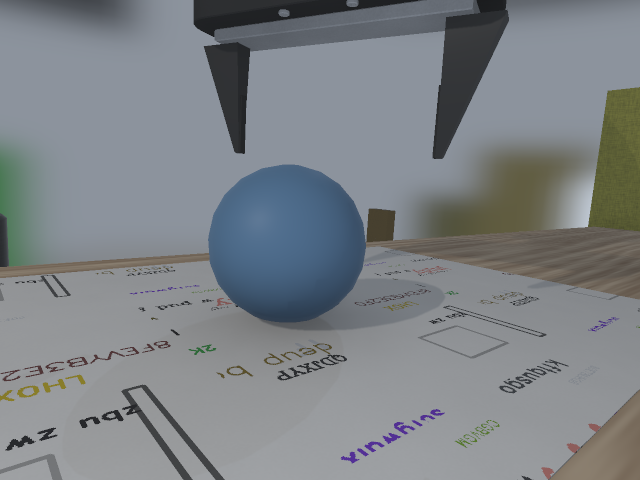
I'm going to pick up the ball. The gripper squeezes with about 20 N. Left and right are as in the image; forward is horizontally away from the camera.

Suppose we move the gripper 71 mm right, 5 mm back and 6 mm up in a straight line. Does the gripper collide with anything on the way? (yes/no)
no
